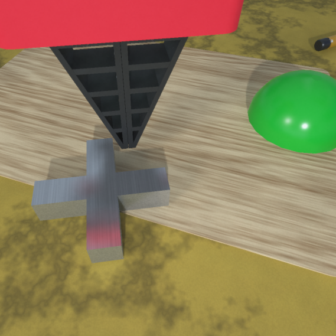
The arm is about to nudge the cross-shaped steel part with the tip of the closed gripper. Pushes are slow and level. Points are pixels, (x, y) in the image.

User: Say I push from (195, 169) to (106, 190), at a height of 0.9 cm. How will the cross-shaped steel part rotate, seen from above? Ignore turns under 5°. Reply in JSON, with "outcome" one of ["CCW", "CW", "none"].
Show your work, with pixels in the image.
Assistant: In the image, it goes mostly left.
The center of mass is at (103, 193).
The push's line passes through the center of mass.
Pushing left, through the center of mass, slides it with almost no turn.
Answer: {"outcome": "none"}
